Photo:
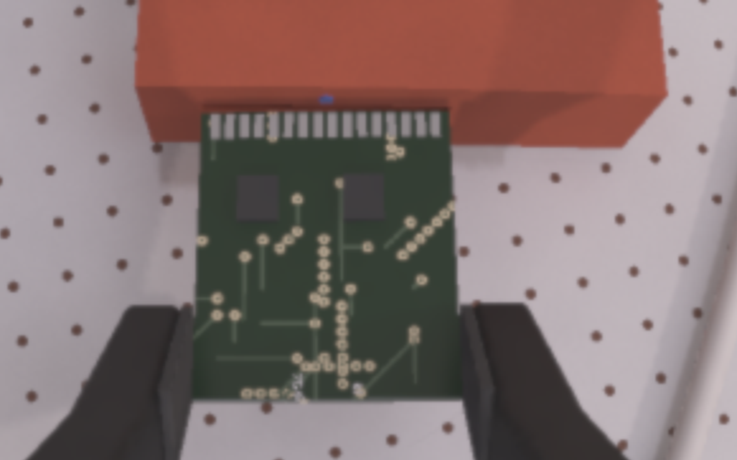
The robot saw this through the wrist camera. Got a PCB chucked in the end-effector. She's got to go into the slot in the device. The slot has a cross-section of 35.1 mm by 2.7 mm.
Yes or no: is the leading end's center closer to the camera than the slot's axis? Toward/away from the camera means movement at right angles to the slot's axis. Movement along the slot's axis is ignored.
Yes
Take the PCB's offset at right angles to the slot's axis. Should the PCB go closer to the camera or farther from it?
Farther
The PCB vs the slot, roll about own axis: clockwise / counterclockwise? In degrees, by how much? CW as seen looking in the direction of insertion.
Counterclockwise, 3°
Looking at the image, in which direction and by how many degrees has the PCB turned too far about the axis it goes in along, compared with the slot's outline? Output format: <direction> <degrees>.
counterclockwise 3
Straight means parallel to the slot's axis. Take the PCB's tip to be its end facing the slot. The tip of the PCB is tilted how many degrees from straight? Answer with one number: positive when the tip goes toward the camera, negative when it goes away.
-7°
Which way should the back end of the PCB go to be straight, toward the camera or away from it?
Away from the camera, by 7°.
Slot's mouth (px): [324, 109]
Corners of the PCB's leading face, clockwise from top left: [201, 112], [449, 109], [448, 115], [202, 117]
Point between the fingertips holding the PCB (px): [326, 342]
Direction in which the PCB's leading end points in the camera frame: [0.00, -0.94, 0.34]
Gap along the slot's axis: 2.6 mm
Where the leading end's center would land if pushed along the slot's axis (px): [325, 95]
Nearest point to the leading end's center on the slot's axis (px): [325, 126]
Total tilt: 7°
